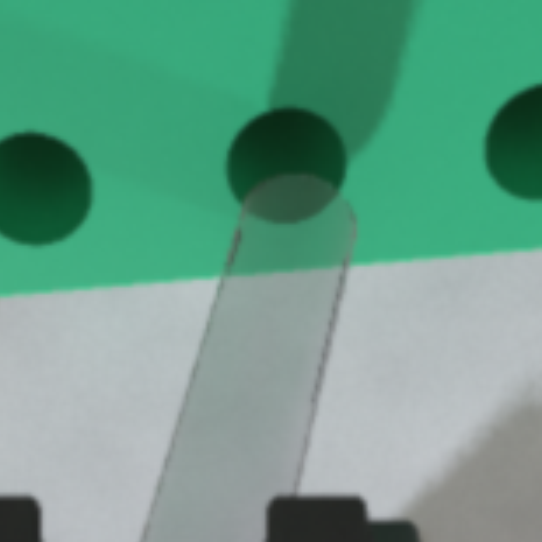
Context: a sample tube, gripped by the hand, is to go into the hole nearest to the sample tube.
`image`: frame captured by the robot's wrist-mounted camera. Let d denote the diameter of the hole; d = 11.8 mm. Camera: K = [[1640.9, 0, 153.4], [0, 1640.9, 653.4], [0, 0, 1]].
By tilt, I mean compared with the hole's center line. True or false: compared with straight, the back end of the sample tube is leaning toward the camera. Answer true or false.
false
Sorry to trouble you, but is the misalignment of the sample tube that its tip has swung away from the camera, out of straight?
No
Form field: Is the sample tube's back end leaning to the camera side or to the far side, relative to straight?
The back end leans 9° to the far side.
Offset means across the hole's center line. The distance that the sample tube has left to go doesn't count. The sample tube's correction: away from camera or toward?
Toward the camera.
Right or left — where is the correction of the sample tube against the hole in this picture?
Left
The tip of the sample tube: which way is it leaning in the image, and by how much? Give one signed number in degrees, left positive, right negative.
-13°
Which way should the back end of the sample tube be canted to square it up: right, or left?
It should be canted right.
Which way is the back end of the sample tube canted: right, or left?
It's canted left.
